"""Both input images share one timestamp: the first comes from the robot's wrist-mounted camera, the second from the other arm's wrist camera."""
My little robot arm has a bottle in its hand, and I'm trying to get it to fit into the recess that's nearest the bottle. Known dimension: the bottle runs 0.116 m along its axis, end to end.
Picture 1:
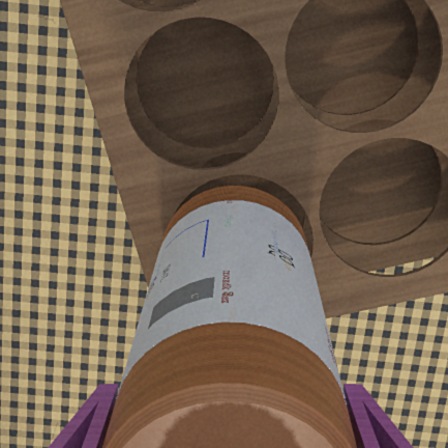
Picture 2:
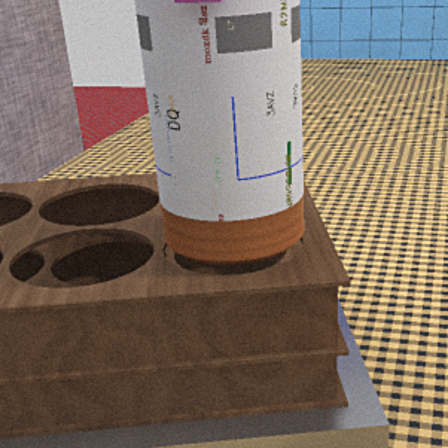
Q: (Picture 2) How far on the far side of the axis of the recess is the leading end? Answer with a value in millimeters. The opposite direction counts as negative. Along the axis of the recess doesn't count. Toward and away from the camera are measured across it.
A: -2
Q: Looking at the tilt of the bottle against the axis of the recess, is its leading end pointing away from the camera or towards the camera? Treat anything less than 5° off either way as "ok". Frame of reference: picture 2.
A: ok
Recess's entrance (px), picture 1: x=240, y=244
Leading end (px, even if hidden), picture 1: x=234, y=252
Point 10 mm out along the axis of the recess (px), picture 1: x=240, y=257
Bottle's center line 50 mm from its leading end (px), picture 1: x=232, y=336
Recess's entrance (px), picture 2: x=233, y=244
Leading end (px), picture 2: x=234, y=236
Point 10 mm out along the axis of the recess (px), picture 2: x=231, y=217
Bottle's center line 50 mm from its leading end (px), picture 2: x=224, y=87
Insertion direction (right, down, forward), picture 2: [0.04, 0.88, 0.48]
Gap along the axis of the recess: 4 mm
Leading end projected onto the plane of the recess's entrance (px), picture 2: x=235, y=246
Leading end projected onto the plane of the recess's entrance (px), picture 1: x=234, y=247
